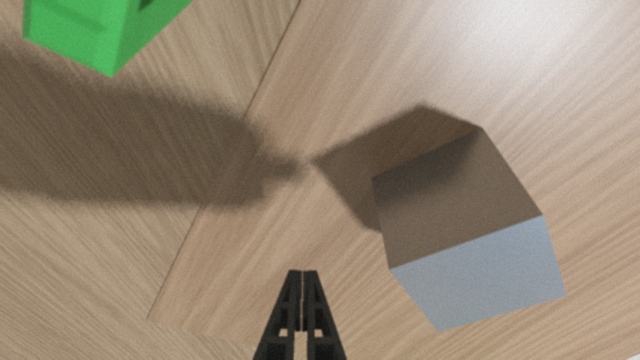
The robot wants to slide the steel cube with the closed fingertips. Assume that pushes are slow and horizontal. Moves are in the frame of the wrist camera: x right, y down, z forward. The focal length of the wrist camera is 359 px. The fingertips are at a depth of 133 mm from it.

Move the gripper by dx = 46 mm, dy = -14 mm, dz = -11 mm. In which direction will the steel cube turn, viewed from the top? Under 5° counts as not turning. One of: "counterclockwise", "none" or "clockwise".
clockwise

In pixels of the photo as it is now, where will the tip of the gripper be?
(434, 244)

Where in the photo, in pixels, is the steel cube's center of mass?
(460, 231)

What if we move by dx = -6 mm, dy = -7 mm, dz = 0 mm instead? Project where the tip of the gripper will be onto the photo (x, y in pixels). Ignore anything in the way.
(285, 257)

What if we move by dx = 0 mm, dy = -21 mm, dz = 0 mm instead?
(302, 219)

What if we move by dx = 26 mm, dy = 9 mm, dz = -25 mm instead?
(386, 327)

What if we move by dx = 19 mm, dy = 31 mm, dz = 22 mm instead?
(348, 336)
